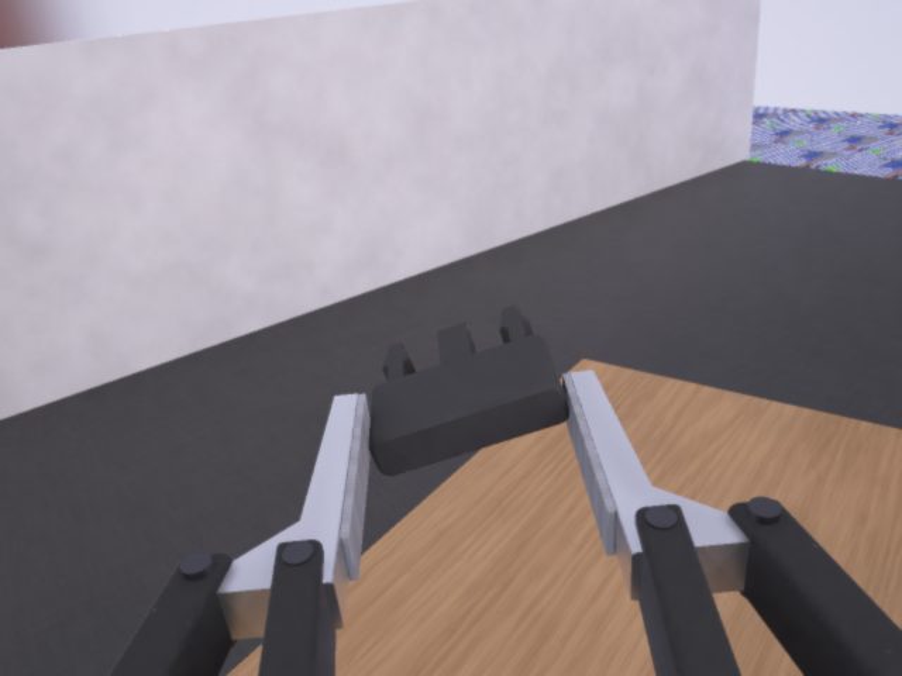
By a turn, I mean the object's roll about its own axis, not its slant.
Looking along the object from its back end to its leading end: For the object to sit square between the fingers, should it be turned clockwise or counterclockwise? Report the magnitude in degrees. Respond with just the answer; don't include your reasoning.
clockwise, 13.4°

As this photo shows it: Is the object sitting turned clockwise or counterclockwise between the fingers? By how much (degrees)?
counterclockwise, 13.4°

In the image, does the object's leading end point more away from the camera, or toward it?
away
